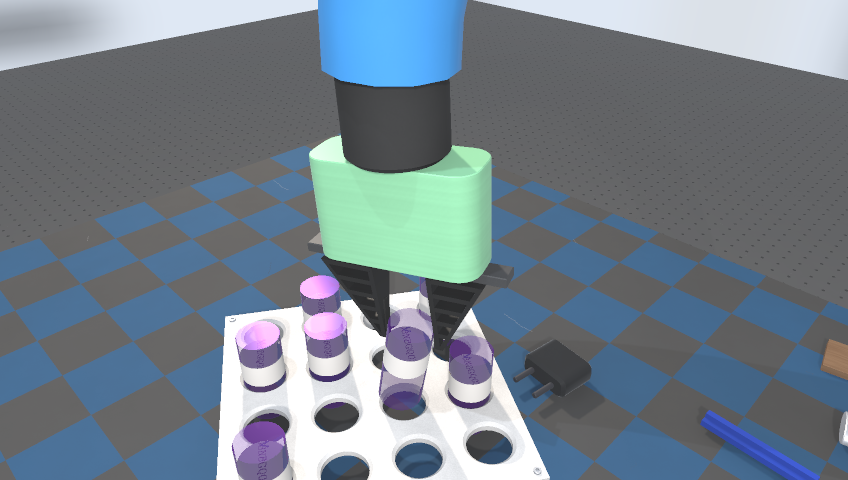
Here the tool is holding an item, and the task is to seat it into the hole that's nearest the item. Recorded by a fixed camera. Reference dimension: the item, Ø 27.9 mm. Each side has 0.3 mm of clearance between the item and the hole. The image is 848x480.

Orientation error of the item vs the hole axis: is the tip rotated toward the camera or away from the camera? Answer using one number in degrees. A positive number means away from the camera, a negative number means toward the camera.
6

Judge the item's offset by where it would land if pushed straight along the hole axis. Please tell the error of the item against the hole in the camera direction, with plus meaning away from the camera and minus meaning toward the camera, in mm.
+3.9 mm

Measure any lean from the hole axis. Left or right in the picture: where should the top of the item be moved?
Left
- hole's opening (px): (404, 401)
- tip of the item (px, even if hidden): (400, 393)
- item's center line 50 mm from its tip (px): (408, 341)
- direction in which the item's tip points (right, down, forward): [-0.13, 0.77, 0.62]
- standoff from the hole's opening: 3.2 mm
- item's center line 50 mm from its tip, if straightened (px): (398, 334)
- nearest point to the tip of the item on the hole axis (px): (404, 397)
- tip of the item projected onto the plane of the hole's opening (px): (400, 396)
